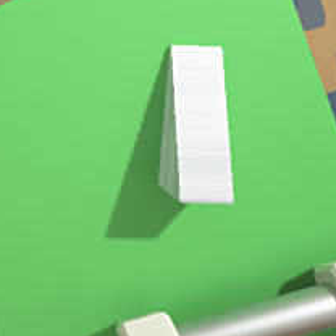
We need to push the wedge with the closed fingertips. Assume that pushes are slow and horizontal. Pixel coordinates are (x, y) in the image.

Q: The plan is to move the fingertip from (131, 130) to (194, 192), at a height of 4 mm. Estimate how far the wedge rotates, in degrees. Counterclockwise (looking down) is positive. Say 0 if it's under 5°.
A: 27
